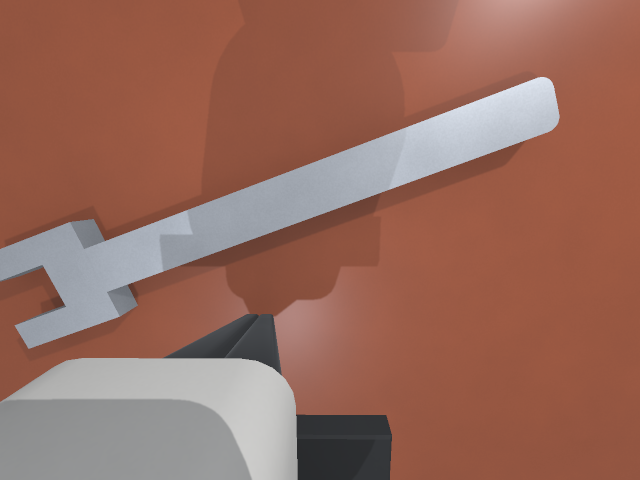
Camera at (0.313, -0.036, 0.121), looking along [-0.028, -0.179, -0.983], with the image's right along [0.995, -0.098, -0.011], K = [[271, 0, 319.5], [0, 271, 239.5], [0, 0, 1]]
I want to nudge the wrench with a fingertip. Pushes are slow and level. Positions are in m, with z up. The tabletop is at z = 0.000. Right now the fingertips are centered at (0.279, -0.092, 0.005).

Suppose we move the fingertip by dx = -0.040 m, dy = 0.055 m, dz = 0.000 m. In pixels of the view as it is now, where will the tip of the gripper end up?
(149, 208)

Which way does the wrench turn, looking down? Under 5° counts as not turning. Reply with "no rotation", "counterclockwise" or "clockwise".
clockwise

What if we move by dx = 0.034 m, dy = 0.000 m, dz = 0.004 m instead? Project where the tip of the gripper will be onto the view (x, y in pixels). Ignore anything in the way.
(333, 318)
